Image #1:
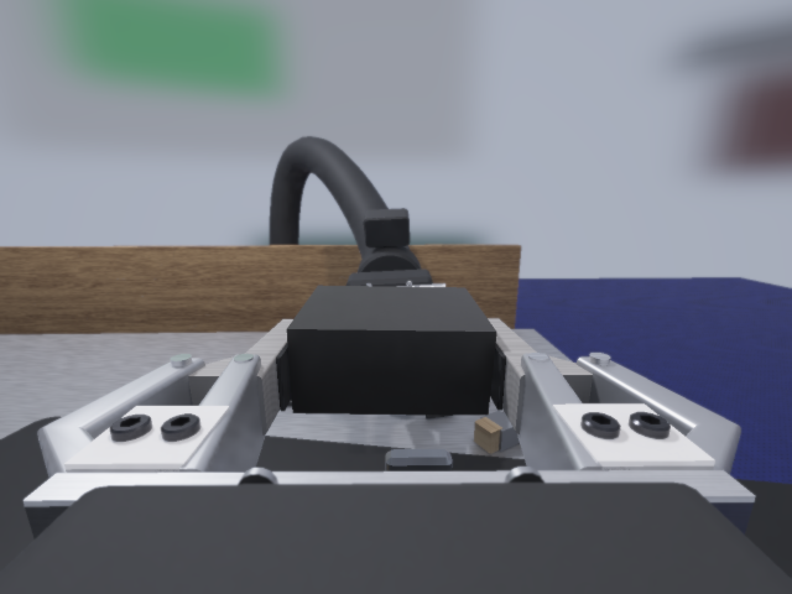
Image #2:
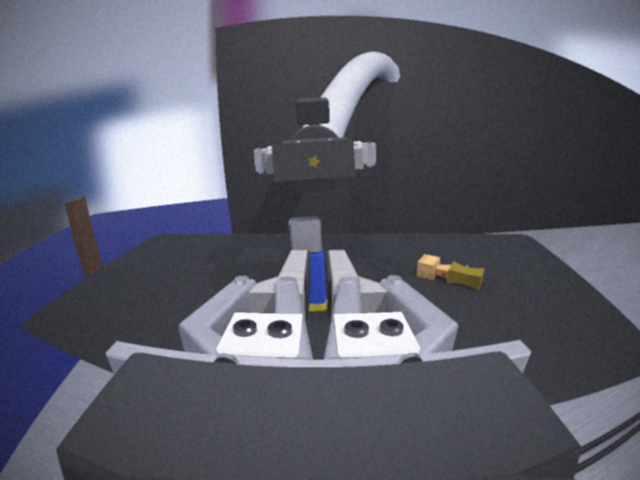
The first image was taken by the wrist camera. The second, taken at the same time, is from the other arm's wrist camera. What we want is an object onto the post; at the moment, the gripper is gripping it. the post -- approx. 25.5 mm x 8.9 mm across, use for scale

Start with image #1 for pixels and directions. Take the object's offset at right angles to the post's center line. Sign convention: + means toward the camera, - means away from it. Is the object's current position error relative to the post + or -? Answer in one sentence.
The error is +.
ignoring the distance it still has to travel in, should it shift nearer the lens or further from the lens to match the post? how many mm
further from the lens, 2 mm
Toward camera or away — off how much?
2 mm toward the camera.
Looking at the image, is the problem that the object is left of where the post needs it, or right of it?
It's left of it.
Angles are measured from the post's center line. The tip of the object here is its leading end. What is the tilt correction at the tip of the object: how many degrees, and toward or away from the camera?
2° toward the camera
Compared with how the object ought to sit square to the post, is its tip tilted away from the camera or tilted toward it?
Away from the camera
